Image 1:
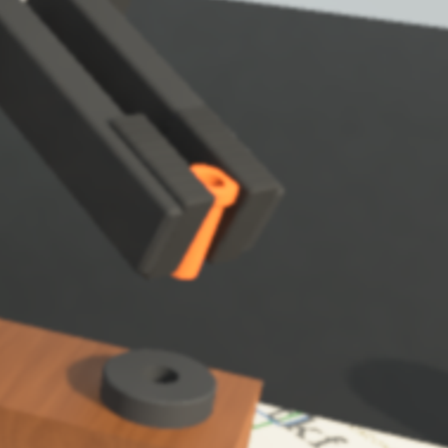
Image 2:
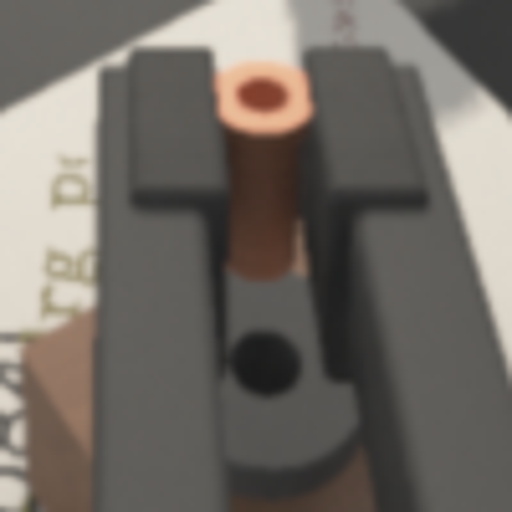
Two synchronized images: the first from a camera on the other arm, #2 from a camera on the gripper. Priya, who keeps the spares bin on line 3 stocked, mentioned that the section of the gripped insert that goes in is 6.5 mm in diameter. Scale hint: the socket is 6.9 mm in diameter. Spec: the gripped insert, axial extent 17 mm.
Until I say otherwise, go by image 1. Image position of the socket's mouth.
[160, 374]
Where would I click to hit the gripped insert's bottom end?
[178, 267]
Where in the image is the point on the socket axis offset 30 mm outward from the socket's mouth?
[185, 216]
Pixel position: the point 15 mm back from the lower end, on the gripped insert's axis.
[207, 193]
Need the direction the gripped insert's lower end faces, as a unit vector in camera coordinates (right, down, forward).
[-0.27, 0.75, 0.60]
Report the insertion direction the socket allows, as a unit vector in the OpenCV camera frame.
[-0.11, 0.87, 0.48]
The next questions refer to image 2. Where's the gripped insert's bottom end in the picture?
[259, 254]
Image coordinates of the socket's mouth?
[265, 363]
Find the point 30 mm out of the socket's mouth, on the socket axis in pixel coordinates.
[284, 173]
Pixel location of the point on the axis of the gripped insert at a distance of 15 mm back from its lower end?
[262, 118]
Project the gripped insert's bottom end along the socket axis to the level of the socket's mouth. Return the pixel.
[248, 375]
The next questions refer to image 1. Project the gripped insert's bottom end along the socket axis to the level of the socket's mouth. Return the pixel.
[162, 369]
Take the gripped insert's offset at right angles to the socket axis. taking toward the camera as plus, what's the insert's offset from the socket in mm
-2.1 mm
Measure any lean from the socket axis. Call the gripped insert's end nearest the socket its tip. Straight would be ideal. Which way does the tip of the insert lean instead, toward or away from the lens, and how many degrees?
Away from the lens, 8°
